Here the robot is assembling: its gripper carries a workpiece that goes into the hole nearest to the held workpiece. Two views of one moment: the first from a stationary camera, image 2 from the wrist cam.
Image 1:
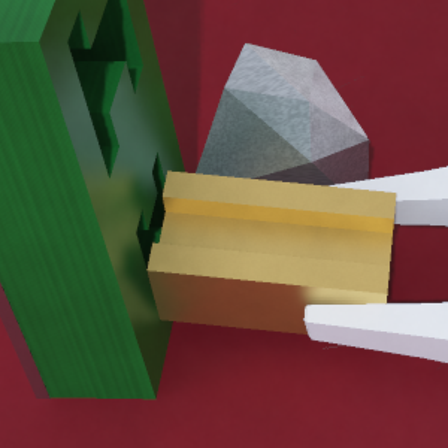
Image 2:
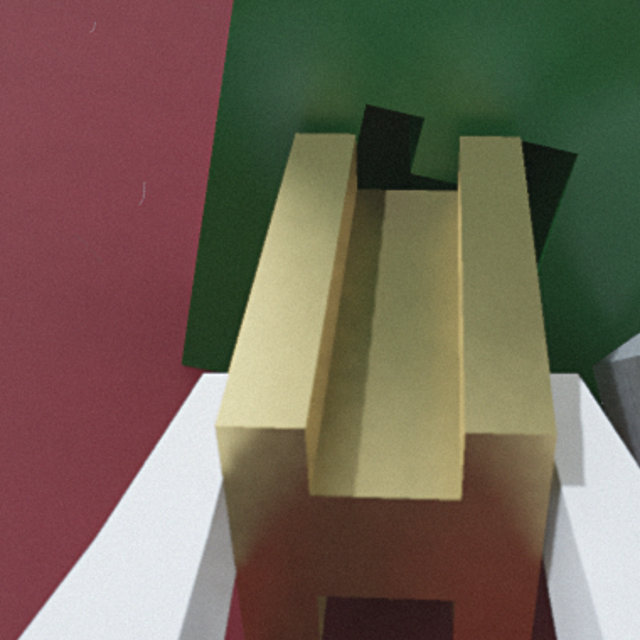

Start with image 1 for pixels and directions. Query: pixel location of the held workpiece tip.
[163, 246]
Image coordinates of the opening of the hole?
[157, 228]
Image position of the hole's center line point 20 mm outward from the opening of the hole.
[213, 228]
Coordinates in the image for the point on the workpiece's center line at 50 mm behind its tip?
[305, 260]
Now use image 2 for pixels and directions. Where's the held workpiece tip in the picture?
[406, 235]
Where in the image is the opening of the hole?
[445, 230]
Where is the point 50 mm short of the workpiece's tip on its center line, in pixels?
[395, 403]
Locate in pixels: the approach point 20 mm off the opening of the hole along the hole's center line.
[450, 275]
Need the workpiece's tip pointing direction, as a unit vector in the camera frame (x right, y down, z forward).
[0.05, -0.63, 0.78]
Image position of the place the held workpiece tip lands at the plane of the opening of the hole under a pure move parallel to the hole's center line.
[406, 228]
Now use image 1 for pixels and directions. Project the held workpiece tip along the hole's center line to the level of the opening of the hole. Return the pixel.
[154, 246]
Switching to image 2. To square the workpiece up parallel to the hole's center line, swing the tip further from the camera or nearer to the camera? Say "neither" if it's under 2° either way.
Further
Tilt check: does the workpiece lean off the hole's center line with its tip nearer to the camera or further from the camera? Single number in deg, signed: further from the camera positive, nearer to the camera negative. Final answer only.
-6
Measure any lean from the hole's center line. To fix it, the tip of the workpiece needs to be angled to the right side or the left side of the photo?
It needs to be angled to the left side.
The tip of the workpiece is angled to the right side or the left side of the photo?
It is angled to the right side.
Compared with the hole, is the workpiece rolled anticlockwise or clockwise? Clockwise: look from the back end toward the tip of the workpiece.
Anticlockwise
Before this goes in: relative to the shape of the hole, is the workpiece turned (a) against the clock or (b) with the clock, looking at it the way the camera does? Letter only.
a
